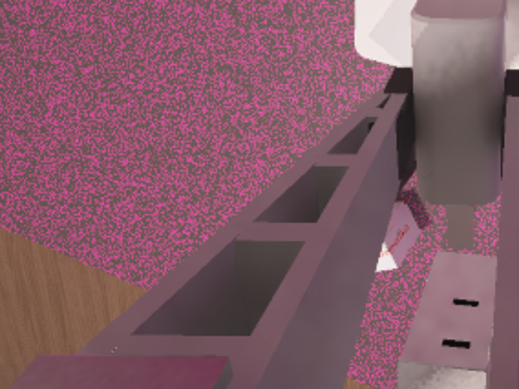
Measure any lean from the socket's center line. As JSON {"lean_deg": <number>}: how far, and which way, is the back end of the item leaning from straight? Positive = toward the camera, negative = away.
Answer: {"lean_deg": 7}
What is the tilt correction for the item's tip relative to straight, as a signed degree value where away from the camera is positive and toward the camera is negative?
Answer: -7°
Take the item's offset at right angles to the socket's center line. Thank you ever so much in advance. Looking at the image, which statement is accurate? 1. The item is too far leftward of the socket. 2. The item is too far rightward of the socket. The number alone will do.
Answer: 1
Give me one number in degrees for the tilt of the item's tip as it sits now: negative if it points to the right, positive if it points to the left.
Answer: -3°
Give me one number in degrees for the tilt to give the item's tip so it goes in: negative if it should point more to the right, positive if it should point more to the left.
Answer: +3°
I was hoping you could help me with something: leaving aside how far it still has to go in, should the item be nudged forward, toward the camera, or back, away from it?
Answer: forward
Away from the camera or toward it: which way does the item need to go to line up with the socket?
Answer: toward
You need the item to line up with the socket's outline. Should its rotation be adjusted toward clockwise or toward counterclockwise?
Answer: It should be adjusted toward clockwise.
